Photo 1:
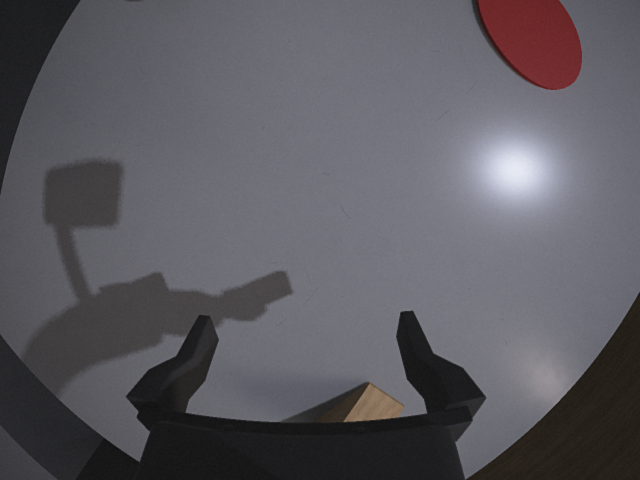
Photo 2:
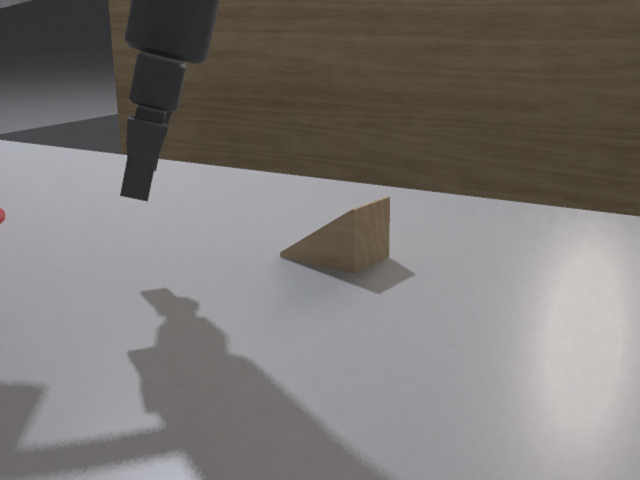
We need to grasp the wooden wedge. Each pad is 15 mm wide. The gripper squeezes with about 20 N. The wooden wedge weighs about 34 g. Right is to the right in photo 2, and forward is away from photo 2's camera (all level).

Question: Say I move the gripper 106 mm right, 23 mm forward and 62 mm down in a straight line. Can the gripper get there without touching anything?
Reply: No.
